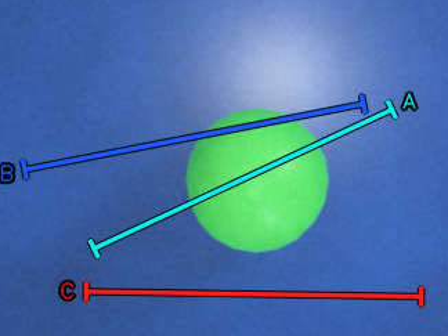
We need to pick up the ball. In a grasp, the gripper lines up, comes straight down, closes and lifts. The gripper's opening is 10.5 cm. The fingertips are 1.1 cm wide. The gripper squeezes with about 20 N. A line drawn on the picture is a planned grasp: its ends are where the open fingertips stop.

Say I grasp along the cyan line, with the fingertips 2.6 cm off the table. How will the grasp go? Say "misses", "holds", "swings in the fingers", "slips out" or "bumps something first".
holds
